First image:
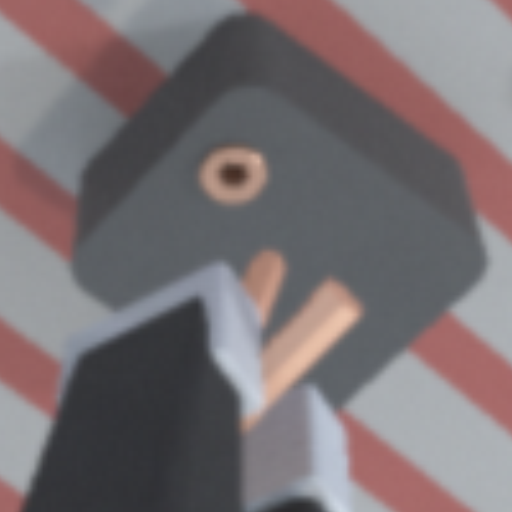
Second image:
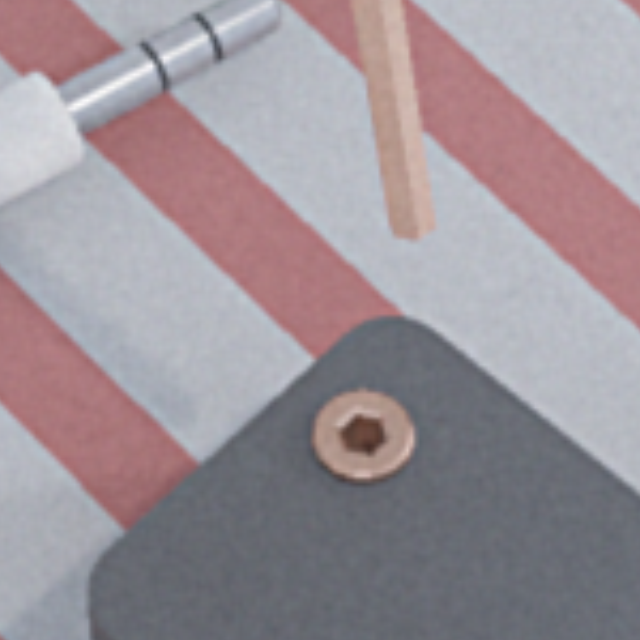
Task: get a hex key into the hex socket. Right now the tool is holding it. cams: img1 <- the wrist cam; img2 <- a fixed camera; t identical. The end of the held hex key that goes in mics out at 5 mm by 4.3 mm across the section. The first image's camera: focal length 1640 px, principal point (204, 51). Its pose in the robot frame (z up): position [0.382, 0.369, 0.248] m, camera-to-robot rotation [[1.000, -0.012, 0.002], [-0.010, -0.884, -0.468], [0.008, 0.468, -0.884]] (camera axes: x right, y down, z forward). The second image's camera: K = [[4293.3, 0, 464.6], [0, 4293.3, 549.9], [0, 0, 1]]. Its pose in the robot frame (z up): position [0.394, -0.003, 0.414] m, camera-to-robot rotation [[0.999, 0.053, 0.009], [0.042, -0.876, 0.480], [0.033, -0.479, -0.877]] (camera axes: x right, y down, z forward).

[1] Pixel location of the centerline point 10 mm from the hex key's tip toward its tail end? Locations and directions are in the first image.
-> (259, 285)
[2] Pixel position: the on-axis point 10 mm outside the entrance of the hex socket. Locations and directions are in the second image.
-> (364, 383)
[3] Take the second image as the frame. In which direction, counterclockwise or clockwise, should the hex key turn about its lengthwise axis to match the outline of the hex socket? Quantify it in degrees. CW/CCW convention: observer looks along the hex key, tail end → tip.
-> counterclockwise, 1 degree
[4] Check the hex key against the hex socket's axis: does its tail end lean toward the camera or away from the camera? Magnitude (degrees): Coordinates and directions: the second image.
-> away, 19 degrees
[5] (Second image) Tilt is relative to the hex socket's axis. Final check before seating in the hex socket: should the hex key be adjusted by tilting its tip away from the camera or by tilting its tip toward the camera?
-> It should be adjusted by tilting its tip 19° away from the camera.
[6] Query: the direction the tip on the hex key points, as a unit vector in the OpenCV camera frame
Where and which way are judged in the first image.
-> [0.16, -0.16, 0.97]
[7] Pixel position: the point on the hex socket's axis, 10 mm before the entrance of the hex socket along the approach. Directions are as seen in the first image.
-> (234, 211)
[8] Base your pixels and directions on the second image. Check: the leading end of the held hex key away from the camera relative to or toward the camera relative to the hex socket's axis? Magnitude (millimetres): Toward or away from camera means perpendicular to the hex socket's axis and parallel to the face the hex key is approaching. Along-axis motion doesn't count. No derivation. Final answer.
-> away, 5.0 mm
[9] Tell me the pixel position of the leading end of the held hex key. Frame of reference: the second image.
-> (413, 228)
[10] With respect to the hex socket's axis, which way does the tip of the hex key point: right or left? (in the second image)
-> right
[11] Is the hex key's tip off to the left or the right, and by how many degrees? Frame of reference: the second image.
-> The right, 9°
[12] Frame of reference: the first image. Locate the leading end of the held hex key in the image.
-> (268, 265)
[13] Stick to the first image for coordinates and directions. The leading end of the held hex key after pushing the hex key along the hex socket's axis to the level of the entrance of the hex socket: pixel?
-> (259, 150)
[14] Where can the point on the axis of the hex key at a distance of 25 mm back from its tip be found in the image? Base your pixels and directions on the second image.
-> (380, 24)
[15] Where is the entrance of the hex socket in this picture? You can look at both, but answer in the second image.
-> (363, 431)
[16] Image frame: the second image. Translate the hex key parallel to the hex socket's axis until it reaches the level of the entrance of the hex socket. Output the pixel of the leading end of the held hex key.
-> (406, 392)
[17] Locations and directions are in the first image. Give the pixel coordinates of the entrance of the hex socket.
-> (233, 177)
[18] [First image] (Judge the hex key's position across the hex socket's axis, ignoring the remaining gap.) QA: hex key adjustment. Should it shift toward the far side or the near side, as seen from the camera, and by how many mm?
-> Far side, 4.9 mm
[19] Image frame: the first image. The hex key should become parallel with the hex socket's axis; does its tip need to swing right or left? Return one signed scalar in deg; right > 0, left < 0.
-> -8
